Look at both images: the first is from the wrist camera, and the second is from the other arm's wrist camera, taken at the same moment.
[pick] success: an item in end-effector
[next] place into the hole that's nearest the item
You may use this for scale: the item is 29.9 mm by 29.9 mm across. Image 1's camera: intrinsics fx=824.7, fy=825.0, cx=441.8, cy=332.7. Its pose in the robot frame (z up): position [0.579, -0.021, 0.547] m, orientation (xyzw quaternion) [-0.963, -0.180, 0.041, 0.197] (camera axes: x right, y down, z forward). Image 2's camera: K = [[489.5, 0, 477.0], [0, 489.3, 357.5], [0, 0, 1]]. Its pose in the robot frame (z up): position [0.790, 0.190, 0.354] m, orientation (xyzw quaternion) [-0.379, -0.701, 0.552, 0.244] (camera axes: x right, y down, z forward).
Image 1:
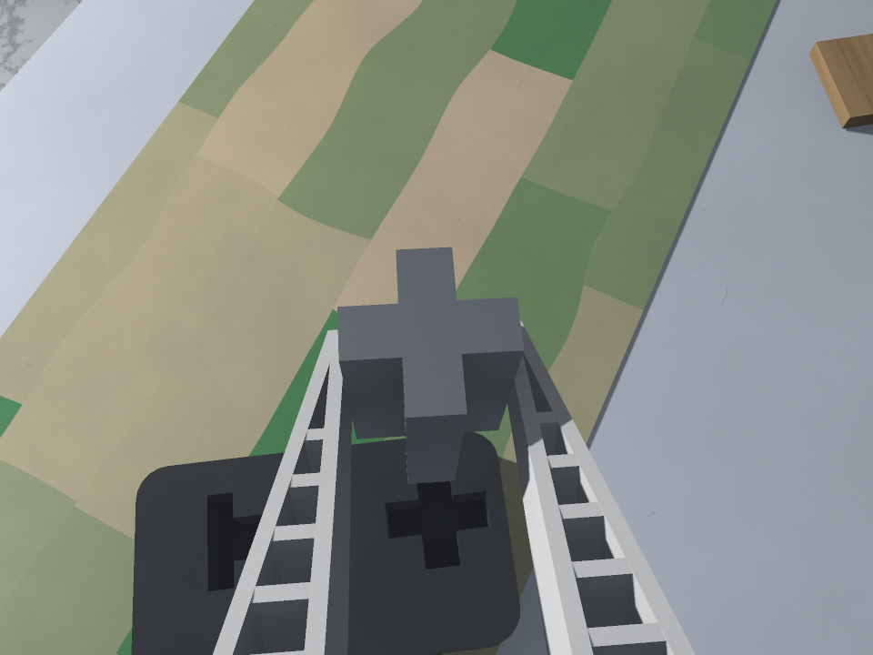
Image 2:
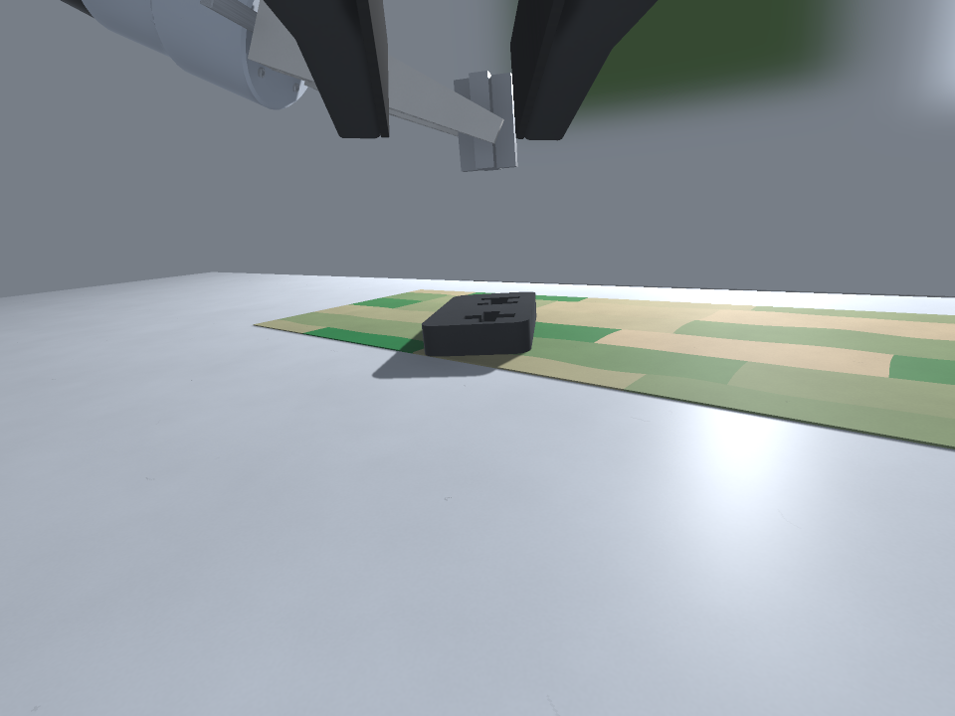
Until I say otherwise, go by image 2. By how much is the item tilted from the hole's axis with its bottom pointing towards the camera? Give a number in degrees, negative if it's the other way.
-2
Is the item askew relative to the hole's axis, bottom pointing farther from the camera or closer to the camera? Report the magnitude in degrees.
Farther, 2°
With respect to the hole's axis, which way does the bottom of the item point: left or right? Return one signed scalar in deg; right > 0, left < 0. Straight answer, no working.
0
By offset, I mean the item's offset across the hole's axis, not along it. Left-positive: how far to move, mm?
6.1 mm
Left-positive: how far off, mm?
-6.1 mm
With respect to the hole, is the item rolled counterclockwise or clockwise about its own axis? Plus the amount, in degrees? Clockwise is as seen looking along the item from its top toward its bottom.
Clockwise, 2°
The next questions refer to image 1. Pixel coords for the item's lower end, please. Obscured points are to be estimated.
(426, 412)
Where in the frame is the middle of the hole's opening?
(437, 514)
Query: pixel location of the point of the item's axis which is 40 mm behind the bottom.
(429, 338)
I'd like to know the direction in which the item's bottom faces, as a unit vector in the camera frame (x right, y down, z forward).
[-0.03, 0.40, 0.92]
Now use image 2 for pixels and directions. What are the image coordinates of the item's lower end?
(489, 169)
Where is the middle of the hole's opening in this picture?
(488, 316)
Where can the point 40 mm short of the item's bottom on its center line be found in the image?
(484, 87)
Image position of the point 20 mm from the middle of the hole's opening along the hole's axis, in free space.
(486, 282)
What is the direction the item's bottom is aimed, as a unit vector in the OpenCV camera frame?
[0.08, 0.95, 0.31]
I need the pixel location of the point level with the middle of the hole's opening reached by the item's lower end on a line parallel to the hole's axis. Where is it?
(499, 315)
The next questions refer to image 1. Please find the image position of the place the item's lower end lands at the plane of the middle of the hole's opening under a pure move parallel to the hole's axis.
(433, 494)
